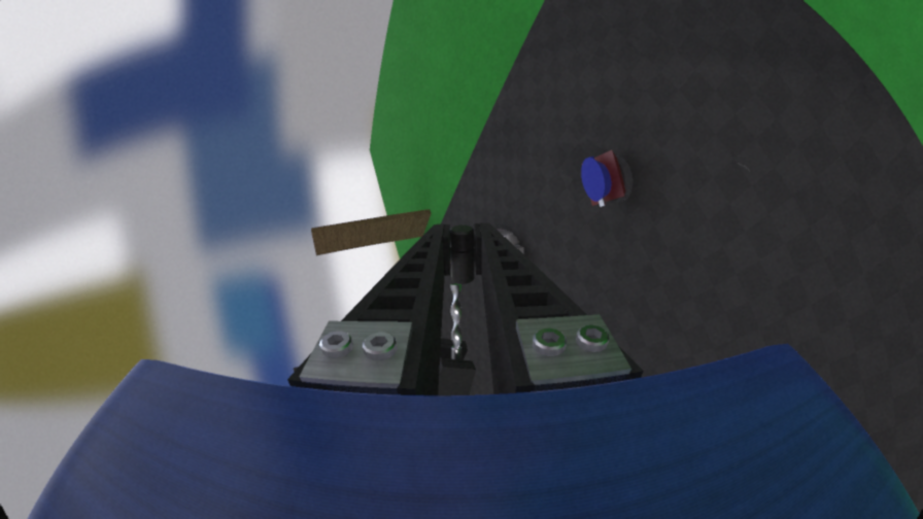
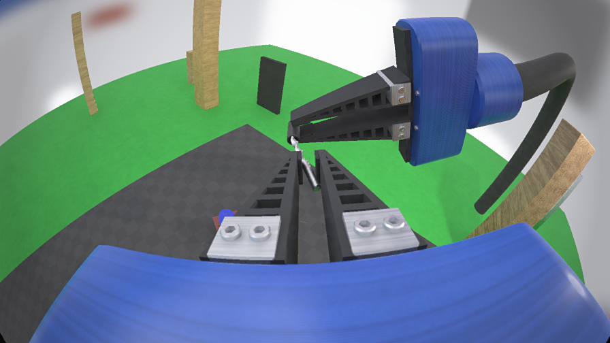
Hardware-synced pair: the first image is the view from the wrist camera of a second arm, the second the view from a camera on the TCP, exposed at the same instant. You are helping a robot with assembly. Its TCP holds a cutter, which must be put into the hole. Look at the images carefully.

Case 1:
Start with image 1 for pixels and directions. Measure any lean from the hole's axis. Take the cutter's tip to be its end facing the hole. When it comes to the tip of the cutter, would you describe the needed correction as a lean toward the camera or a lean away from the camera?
Toward
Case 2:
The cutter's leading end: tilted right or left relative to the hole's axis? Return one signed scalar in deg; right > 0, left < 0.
1
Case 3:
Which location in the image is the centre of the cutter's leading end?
(455, 284)
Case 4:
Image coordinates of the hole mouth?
(462, 278)
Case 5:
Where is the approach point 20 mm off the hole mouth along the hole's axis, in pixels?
(463, 313)
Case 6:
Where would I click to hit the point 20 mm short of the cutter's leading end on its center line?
(456, 324)
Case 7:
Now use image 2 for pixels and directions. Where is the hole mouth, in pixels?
(293, 140)
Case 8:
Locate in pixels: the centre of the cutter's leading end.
(293, 138)
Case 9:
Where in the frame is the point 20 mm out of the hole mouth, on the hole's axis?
(292, 156)
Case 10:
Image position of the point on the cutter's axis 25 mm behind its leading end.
(301, 156)
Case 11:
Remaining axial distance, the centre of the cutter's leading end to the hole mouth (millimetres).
2.6 mm
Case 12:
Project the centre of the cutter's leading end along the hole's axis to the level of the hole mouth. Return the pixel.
(293, 136)
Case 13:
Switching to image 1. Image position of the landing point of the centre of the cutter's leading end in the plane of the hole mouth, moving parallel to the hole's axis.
(455, 279)
